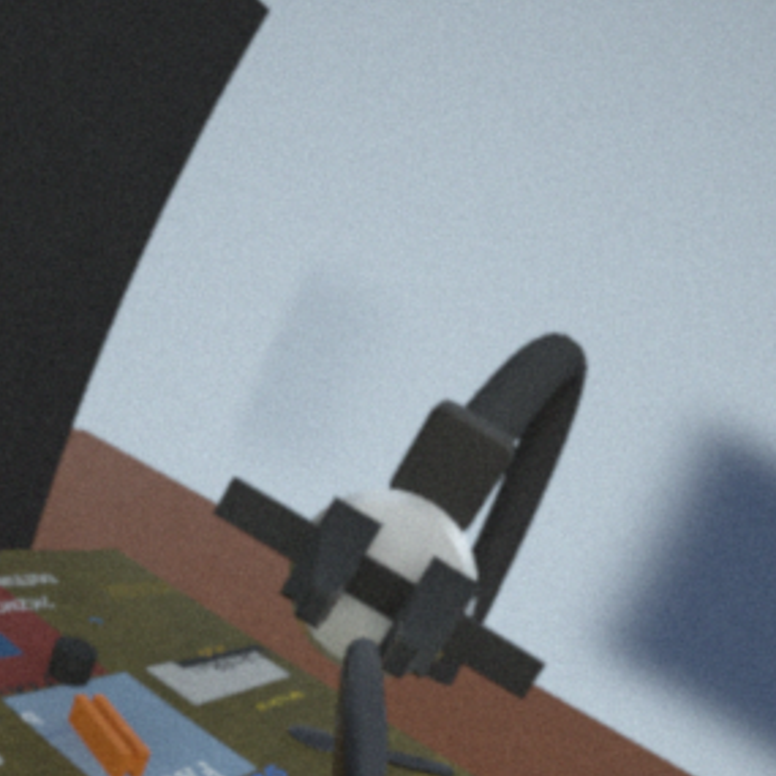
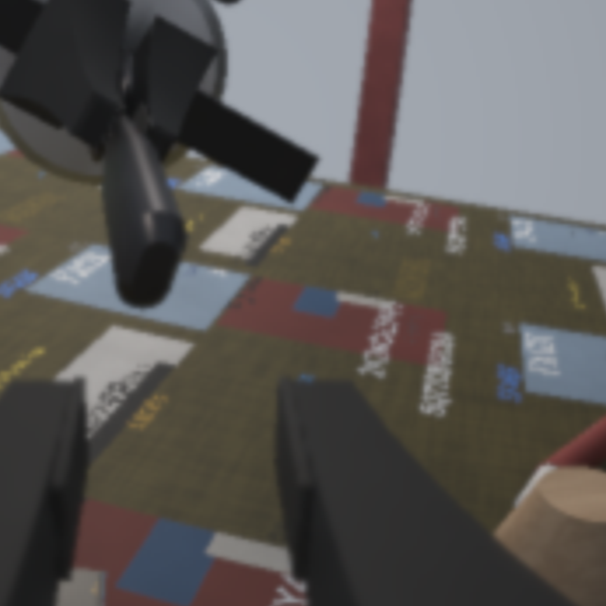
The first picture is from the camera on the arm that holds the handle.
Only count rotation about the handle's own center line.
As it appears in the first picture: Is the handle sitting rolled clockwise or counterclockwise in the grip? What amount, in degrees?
clockwise, 11 degrees
